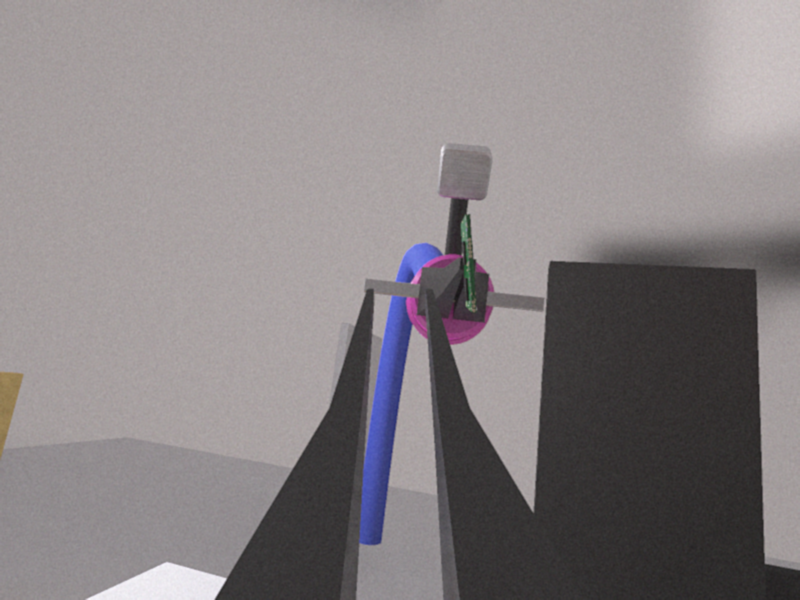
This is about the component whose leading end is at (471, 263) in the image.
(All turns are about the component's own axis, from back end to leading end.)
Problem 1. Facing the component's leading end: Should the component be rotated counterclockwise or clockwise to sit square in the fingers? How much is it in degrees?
Clockwise, 10°

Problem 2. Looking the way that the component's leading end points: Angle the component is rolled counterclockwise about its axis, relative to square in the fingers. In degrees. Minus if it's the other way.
-10

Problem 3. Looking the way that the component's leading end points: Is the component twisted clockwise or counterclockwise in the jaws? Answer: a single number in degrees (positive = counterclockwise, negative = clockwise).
-10
